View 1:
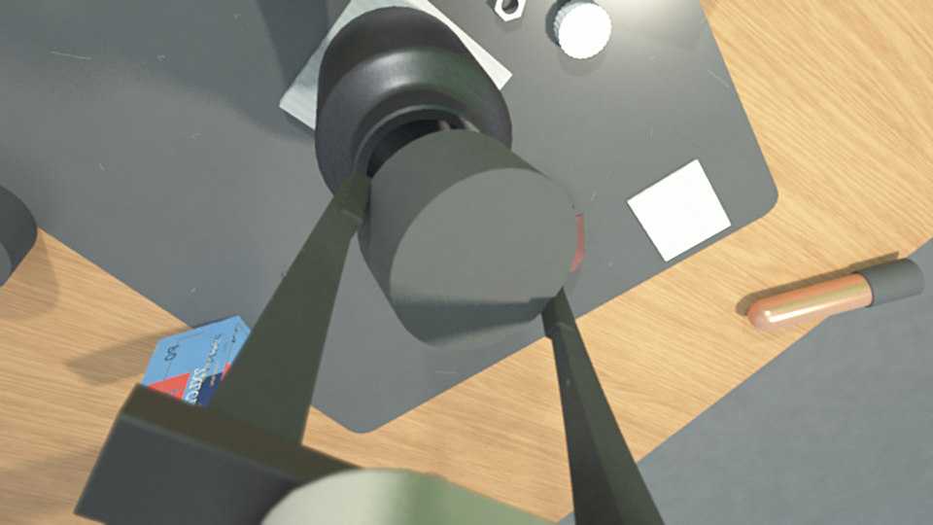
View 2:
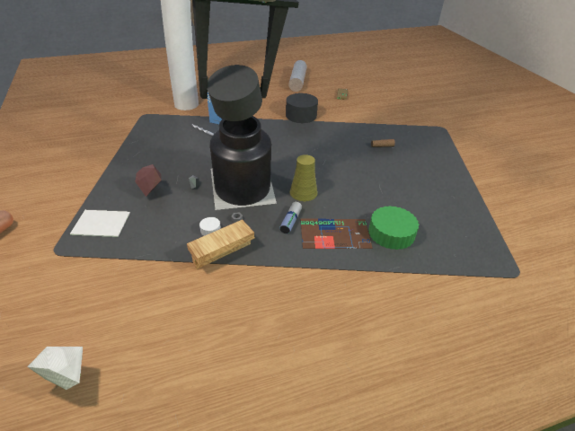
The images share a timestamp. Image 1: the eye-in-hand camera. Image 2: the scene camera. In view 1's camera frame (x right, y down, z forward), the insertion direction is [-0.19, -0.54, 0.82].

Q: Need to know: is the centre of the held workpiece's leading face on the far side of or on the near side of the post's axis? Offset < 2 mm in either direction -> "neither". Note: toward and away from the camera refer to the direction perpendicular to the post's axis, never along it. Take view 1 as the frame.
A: neither
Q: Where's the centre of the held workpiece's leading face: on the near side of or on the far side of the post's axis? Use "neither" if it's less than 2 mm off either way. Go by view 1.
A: neither
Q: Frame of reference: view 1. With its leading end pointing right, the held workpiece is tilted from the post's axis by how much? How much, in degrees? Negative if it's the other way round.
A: -13
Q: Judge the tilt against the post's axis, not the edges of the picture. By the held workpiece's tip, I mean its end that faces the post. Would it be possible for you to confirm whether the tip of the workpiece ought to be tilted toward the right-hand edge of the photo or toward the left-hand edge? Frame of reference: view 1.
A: It ought to be tilted toward the right-hand edge.
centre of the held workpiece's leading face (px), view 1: [445, 217]
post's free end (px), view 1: [426, 176]
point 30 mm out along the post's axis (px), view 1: [438, 215]
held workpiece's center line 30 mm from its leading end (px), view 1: [487, 264]
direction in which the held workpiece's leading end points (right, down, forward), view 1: [-0.42, -0.49, 0.76]
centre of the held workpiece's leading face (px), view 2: [237, 103]
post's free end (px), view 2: [240, 124]
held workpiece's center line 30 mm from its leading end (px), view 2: [232, 83]
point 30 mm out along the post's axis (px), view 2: [239, 103]
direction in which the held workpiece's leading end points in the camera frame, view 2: [0.10, 0.51, 0.85]
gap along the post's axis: 31.5 mm
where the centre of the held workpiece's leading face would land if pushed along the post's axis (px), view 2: [238, 125]
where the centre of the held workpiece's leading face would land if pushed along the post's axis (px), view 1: [431, 176]
